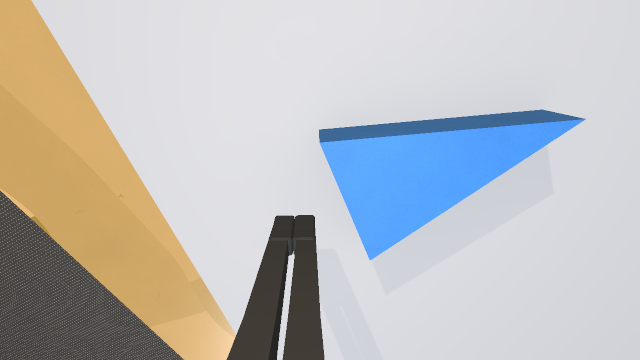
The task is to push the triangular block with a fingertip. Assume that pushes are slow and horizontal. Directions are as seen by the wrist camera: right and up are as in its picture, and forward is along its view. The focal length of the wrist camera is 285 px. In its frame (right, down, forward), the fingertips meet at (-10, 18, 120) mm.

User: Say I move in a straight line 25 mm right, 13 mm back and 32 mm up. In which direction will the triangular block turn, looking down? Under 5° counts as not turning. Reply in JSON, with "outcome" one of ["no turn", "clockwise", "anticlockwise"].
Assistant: {"outcome": "clockwise"}

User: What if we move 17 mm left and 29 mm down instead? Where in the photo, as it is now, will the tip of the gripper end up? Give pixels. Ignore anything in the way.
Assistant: (255, 292)

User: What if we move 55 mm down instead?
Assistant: (295, 353)

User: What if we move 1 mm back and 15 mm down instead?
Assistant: (295, 258)
